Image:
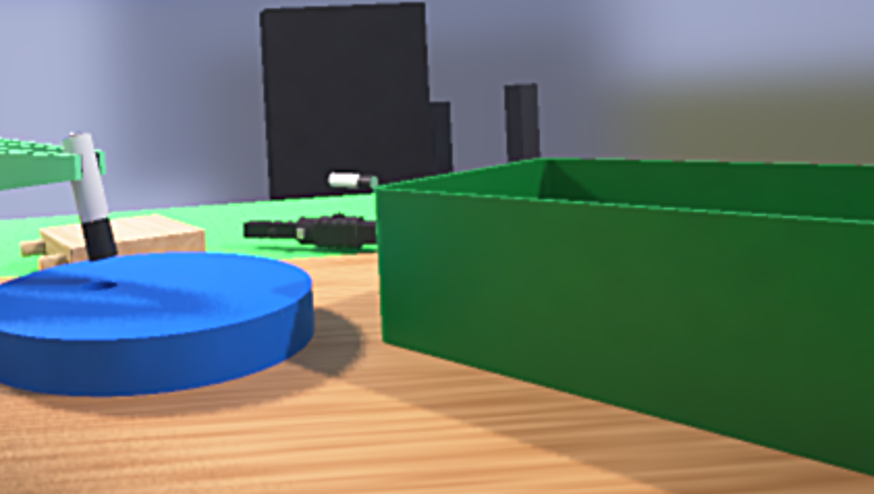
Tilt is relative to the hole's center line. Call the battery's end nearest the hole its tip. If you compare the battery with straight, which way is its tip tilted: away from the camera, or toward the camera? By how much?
Toward the camera, 7 degrees
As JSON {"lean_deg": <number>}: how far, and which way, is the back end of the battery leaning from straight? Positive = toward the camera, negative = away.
{"lean_deg": -7}
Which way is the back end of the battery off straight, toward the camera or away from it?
Away from the camera, by 7°.
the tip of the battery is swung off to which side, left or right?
right
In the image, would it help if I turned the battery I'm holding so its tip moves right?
No
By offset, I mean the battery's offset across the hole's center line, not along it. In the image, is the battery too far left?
No
